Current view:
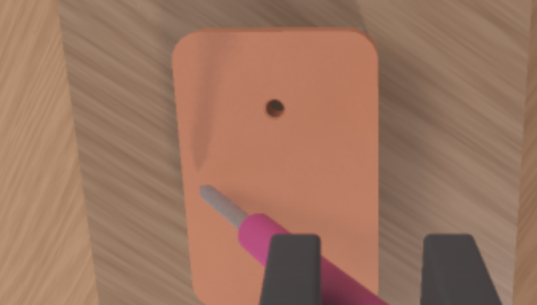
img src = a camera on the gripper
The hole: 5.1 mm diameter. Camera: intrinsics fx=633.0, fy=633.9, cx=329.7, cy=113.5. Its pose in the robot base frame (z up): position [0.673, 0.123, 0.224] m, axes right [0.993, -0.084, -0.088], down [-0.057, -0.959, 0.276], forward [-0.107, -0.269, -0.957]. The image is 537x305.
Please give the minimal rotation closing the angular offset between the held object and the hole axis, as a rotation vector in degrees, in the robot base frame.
[2, -35, 0]

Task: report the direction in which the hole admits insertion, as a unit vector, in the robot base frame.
[0.00, 0.00, -1.00]

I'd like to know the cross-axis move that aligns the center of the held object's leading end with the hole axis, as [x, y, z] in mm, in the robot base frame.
[22.5, 19.8, 0.0]

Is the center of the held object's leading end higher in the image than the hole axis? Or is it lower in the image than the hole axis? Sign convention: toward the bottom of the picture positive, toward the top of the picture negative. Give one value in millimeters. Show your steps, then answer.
Tip at (200, 186), hole at (274, 109)
Gap along the axis ≈ 3.3 mm
Pushed straight in, it lands at (203, 181)
Its miss has a component of 75.0 px toward the bottom of the picture
Scale that way ≈ 3.46 px/mm
Offset = 75.0 / 3.46 = 21.7 mm
Answer: 21.7

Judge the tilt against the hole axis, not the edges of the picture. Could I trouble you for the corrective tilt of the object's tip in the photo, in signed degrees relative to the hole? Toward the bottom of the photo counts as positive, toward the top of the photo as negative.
-5°

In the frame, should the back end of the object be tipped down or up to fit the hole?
down

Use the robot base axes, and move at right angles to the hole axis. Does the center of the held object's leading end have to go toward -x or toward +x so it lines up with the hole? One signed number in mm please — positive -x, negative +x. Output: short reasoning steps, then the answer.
Move to the right ≈ 20.7 mm, along [1.00, -0.08, 0.00]
Move toward the bottom of the picture ≈ -21.7 mm, along [-0.08, -1.00, 0.00]
x: 20.7 × 1.0 + -21.7 × -0.08 = 22.4 mm
Answer: -22.4

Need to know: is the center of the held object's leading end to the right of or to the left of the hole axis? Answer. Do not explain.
Left

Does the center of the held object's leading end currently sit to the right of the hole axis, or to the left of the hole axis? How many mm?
Left, 20.7 mm

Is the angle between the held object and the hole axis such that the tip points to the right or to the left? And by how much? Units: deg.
Left, 35°

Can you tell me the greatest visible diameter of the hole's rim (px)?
19 px

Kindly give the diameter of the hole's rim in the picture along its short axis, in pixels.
18 px

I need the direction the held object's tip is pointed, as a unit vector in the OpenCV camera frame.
[-0.50, -0.16, 0.85]

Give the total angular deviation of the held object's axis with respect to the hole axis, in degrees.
35°
